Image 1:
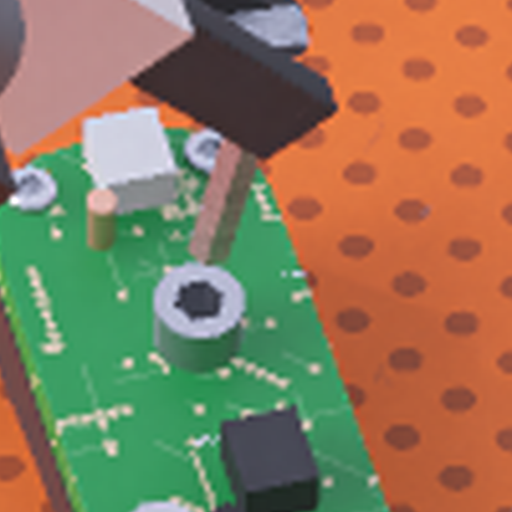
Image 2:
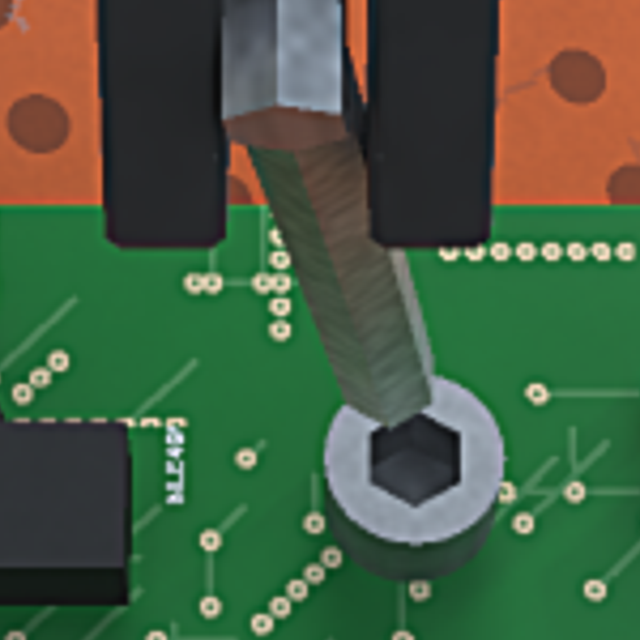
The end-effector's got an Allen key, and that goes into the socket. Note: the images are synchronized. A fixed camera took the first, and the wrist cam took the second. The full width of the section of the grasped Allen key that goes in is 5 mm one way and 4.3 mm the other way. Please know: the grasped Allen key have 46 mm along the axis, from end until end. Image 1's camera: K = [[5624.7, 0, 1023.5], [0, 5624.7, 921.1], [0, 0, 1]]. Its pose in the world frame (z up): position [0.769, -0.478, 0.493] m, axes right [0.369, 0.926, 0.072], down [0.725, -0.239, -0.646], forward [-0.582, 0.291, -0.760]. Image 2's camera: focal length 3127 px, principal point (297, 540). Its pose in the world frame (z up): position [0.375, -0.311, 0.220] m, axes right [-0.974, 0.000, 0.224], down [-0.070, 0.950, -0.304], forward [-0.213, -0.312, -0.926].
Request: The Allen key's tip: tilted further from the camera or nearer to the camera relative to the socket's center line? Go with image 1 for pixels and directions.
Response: further

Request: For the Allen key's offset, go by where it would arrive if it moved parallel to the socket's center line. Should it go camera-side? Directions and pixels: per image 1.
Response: No.

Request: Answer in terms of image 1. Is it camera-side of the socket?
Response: Yes.

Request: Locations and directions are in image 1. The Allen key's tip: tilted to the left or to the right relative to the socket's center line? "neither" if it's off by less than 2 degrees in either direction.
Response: left

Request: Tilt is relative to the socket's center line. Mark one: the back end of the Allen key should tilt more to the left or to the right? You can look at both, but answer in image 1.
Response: left
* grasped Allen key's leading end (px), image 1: (209, 248)
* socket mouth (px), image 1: (199, 300)
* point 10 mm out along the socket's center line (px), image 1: (201, 247)
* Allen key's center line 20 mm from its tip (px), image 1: (239, 153)
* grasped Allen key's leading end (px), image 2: (390, 382)
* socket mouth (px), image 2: (414, 457)
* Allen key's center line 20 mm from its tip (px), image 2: (350, 260)
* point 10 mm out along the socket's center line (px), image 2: (421, 390)
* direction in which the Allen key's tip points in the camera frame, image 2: [0.12, 0.22, 0.97]
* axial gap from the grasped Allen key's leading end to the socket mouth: 12.0 mm
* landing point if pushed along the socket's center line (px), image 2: (383, 463)
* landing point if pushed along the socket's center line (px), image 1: (206, 312)

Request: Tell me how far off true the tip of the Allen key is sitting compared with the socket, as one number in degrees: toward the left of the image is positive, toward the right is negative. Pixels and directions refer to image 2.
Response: -6°

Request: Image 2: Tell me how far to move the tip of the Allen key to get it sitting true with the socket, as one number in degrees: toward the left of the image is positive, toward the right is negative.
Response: 6°
